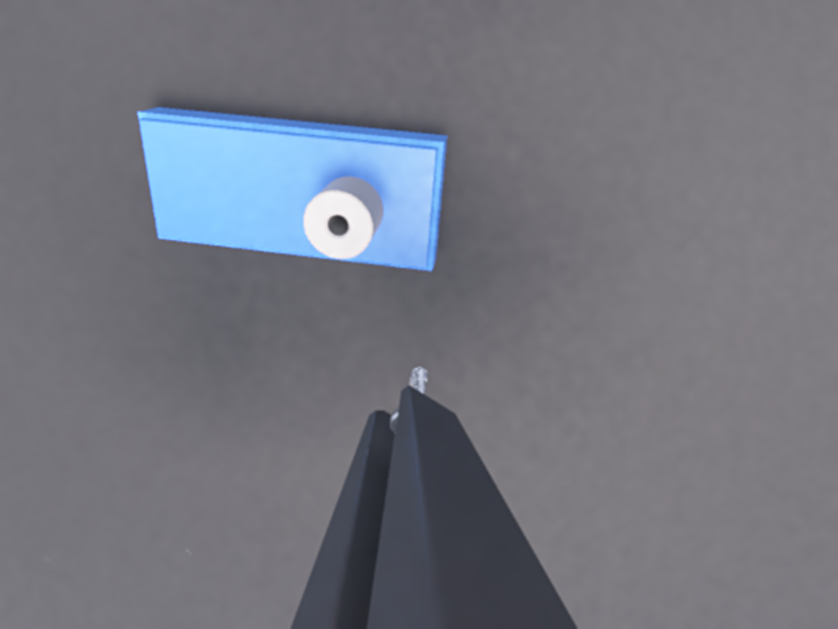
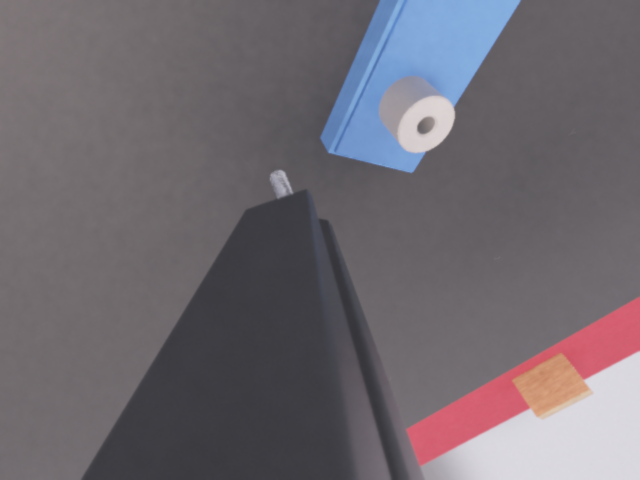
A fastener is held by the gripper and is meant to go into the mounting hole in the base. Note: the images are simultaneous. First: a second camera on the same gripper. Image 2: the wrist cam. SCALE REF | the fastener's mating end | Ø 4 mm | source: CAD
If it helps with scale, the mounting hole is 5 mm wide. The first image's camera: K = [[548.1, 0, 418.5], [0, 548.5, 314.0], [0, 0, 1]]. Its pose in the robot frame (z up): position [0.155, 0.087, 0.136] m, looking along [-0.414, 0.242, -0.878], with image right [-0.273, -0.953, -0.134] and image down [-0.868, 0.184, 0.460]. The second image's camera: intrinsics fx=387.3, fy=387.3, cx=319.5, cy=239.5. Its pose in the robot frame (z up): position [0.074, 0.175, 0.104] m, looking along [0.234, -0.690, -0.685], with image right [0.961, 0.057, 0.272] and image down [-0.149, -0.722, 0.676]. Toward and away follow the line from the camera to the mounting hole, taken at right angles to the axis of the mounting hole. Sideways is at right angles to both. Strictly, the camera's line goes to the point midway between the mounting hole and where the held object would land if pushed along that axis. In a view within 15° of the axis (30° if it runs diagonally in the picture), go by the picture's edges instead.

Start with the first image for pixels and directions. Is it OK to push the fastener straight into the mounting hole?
No. Move the fastener 31.0 mm left and 25.3 mm towards the camera. Then push it straight in.
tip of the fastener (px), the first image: (420,373)
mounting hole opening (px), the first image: (337,226)
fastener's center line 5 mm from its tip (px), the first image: (417,385)
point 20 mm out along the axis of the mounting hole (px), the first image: (309,260)
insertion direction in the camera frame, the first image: [0.13, -0.46, 0.88]
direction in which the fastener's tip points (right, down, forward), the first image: [0.13, -0.46, 0.88]
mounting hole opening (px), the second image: (426,126)
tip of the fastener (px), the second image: (277,176)
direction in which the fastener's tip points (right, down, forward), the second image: [-0.27, -0.68, 0.68]
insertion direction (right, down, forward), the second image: [-0.27, -0.68, 0.68]
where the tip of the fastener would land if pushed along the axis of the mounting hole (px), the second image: (275,170)
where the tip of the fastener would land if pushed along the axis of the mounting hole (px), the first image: (421,367)
